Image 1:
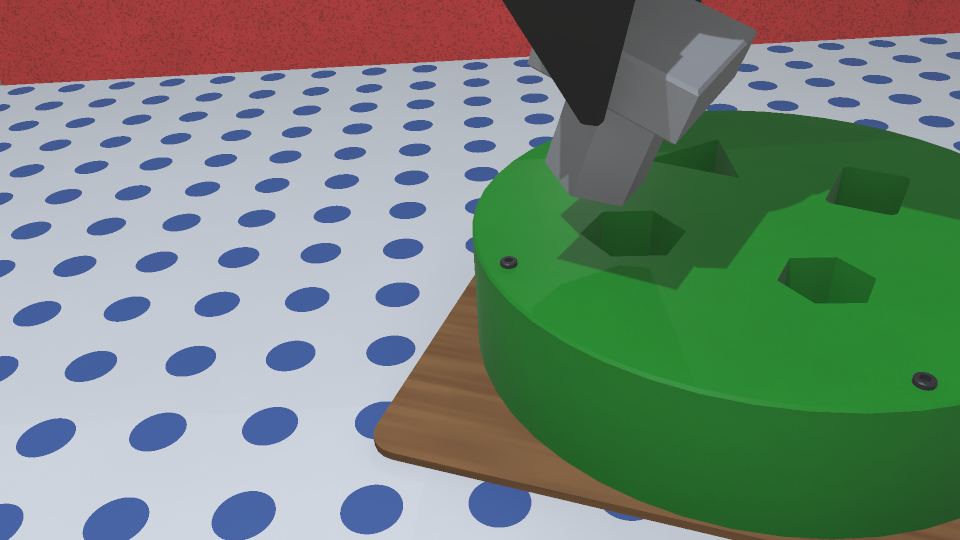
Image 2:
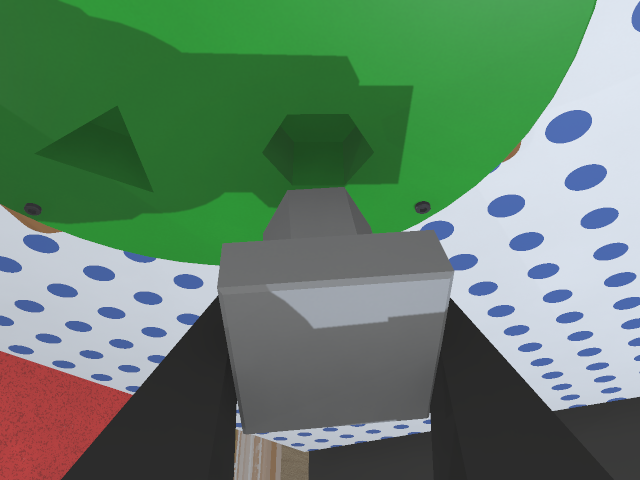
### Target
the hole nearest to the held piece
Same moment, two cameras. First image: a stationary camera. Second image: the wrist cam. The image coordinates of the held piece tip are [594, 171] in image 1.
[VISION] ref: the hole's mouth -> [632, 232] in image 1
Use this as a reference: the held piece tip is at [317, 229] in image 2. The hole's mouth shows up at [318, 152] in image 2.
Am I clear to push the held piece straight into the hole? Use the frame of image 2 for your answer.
No. Tilt the held piece's tail end 5 deg to the left and 20 deg further from the camera, pivoting on its leading end. Move the held piece 14.3 mm nearer to the camera. Then slide it straight in.
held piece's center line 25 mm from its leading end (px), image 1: [620, 107]
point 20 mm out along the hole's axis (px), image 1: [636, 175]
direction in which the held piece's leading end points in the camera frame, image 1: [-0.20, 0.67, 0.72]
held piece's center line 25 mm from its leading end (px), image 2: [325, 281]
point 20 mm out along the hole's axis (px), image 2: [318, 204]
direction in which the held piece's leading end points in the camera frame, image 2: [-0.09, -0.58, 0.81]
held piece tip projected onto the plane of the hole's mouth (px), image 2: [317, 184]
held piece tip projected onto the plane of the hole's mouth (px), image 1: [592, 222]
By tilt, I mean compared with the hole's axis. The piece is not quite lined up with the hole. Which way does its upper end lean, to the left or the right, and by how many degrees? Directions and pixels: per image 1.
To the right, 16°
